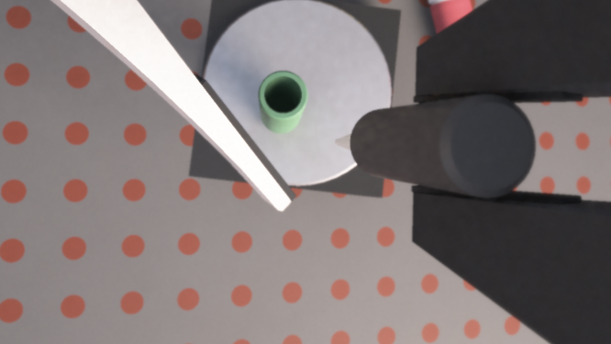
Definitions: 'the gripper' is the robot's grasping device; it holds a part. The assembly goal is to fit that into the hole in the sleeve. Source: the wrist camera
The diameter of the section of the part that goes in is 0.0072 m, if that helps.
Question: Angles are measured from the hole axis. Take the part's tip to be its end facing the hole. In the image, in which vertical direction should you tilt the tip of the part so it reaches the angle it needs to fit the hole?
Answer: Down

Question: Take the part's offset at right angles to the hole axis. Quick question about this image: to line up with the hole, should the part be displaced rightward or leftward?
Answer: It should be displaced leftward.

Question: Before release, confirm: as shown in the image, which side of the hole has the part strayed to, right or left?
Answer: Right

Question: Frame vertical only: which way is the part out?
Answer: Toward the bottom

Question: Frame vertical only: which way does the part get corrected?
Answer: Toward the top

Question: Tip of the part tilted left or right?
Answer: Left

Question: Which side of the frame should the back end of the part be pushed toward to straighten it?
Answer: Left

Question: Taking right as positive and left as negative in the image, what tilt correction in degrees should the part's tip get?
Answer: 7.6°
